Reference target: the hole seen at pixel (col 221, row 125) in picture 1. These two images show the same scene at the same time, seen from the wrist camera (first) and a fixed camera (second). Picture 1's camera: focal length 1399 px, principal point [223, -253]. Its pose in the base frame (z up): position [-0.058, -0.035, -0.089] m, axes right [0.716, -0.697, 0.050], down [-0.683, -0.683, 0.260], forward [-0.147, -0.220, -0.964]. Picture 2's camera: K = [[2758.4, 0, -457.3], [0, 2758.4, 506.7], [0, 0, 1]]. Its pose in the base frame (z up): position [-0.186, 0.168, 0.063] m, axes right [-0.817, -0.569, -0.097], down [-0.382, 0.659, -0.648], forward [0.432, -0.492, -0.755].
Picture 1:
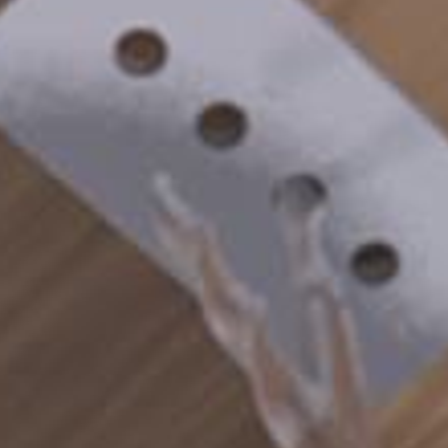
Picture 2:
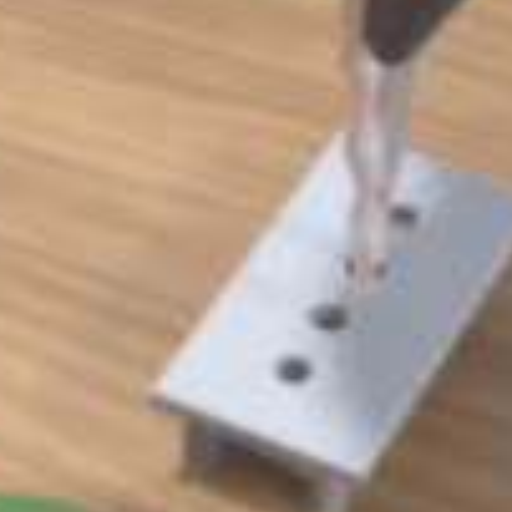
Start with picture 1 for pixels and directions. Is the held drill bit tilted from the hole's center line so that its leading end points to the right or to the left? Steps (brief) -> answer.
Leading end at [166, 193]
30 mm back along its center line: [298, 411]
If it were straight, that would be at [170, 437]
The difference has a component of 129.6 px to the right
At about 14.21 px/mm, that's 129.6 / 14.21 = 9.1 mm
Its rear end leans asin(9.1 / 30) = 18° that way, so its leading end points to the left
Answer: left
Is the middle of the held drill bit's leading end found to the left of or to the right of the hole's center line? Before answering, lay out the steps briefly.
Leading end at [166, 193], hole at [221, 125]
Gap along the axis ≈ 8.9 mm
Pushed straight in, it lands at [165, 141]
Its miss has a component of 57.4 px to the left
Scale that way ≈ 10.36 px/mm
Offset = 57.4 / 10.36 = 5.5 mm
Answer: left
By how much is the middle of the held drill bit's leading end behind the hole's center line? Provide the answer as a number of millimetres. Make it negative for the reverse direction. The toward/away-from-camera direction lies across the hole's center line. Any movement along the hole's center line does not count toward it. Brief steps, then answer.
Picture 1: leading end at [166, 193], hole at [221, 125]
Picture 2: leading end at [364, 295], hole at [329, 317]
Let g be the gap along the axis, d the offset away from picture 1's camera, and s the offset to the right in picture 1
s ≈ -5.5 mm
In picture 1 it looks 5.4 mm out along the axis: 0.51 g + 0.86 d + 0.03 s = 5.4
In picture 2 it looks 3.9 mm across the axis (right is positive): 0.86 d - 0.51 s = 3.9
Solving: g = 8.8 mm, d = 1.3 mm
Answer: +1.3
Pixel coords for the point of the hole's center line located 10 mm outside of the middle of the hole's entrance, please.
[227, 183]
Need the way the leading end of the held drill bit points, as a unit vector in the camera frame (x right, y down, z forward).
[-0.35, -0.23, 0.91]
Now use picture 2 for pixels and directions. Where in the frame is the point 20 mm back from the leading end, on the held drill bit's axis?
[362, 156]
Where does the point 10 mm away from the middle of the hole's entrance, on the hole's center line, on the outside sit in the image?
[338, 263]
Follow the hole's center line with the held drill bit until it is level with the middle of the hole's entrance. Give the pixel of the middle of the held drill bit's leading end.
[355, 343]
